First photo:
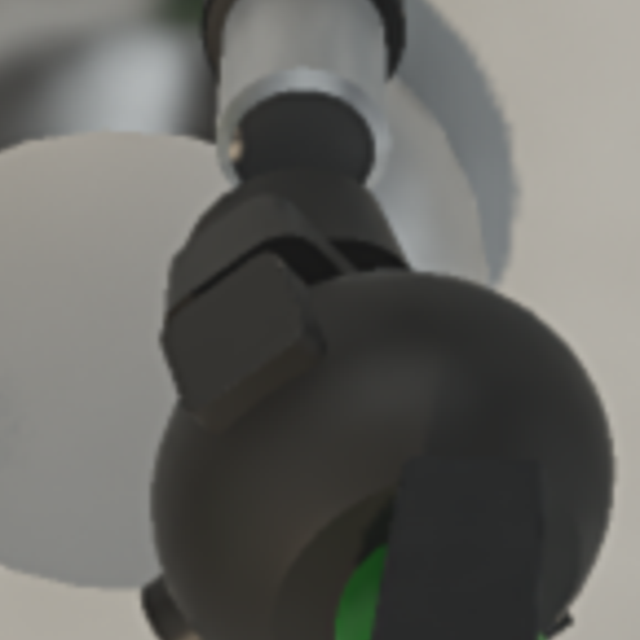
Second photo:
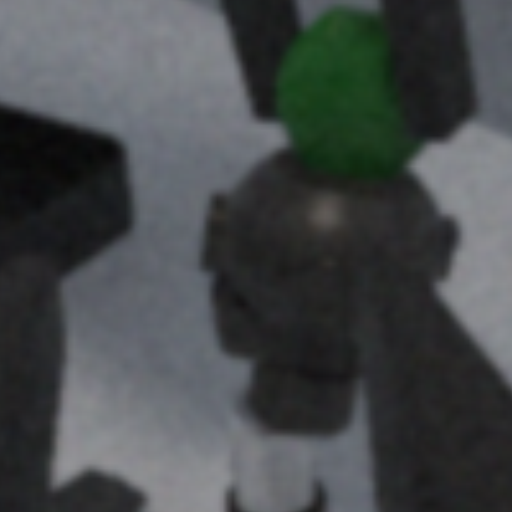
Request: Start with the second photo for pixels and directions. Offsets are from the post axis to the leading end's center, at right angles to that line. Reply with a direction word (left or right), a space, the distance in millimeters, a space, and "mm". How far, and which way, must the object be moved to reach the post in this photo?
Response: left 6.6 mm
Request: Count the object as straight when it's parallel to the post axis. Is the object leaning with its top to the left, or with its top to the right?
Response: Top to the right
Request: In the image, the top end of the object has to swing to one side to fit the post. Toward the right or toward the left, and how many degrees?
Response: Toward the left, 13°
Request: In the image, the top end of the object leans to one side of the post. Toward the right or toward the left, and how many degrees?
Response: Toward the right, 13°
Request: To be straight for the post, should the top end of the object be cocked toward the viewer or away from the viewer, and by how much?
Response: Toward the viewer, 8°
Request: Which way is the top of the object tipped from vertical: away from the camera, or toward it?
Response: away
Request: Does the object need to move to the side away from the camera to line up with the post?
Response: Yes
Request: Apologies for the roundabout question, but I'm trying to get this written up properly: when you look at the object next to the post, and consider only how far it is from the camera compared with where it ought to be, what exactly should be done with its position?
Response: Move it farther from the camera
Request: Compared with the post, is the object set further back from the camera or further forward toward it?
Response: Further forward
